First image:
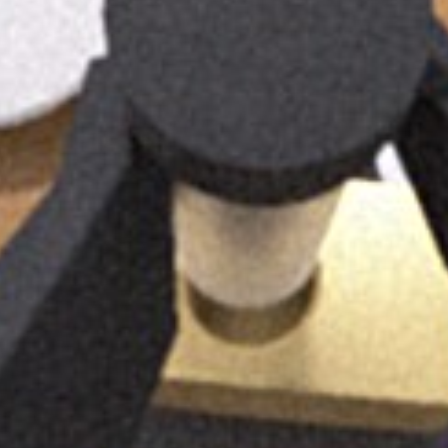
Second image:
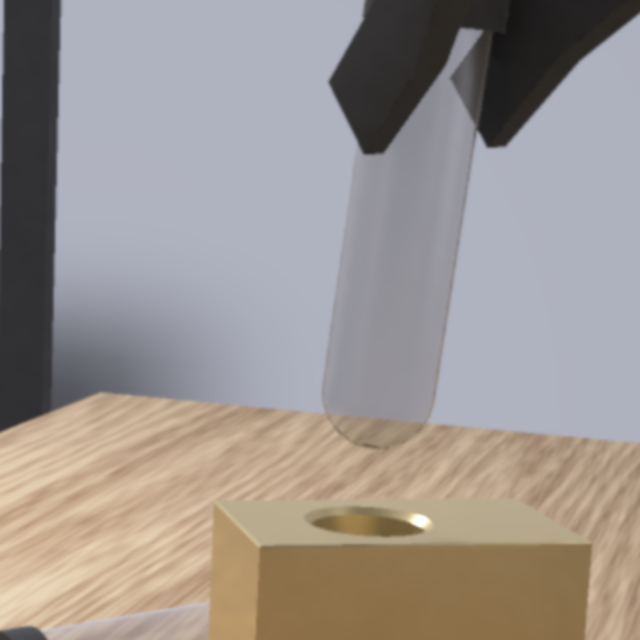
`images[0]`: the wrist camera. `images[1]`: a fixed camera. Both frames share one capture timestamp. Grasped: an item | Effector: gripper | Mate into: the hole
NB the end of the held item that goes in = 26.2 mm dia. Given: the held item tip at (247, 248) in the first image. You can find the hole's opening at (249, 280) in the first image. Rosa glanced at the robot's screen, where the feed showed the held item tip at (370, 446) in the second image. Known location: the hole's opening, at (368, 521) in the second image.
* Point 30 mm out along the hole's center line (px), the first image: (241, 241)
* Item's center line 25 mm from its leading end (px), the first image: (250, 218)
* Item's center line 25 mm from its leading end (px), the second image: (385, 342)
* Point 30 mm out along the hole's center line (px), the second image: (375, 395)
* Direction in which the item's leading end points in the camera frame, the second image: [-0.11, 0.97, 0.22]
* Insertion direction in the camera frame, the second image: [-0.02, 0.98, 0.18]
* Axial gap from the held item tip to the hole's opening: 17 mm
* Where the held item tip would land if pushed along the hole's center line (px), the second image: (366, 519)
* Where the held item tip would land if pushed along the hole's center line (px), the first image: (251, 270)
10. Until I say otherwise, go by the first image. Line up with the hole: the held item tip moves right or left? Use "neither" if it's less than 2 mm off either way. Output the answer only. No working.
neither
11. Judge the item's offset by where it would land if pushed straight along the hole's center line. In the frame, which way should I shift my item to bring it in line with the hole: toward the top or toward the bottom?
bottom
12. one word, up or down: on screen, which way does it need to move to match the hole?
down
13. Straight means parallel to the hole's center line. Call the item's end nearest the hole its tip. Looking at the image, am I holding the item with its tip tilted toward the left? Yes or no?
Yes
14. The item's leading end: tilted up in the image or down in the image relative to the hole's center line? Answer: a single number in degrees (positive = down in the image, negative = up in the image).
-3.6
